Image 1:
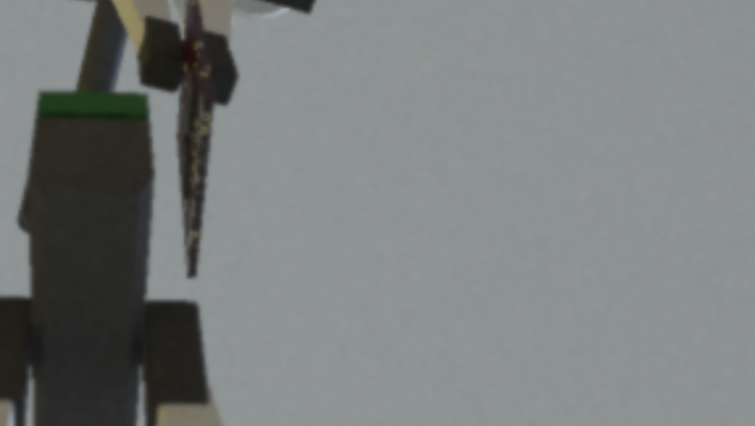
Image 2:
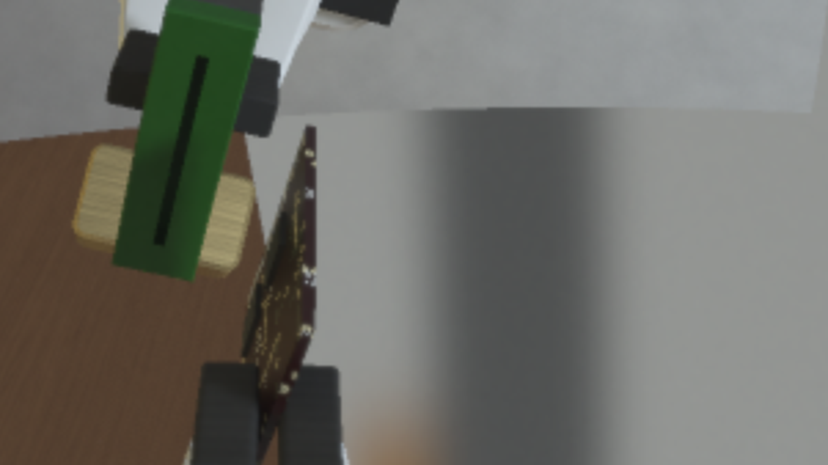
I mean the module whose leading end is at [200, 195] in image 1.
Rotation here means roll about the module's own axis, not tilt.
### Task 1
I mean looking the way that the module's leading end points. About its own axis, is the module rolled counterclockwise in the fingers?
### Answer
no
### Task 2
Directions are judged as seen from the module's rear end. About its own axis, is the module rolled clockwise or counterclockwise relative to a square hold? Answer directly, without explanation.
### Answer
clockwise
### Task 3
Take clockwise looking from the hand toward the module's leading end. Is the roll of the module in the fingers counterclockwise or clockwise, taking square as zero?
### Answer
clockwise
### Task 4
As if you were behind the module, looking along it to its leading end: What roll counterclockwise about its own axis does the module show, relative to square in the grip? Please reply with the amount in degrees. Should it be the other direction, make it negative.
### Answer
-13
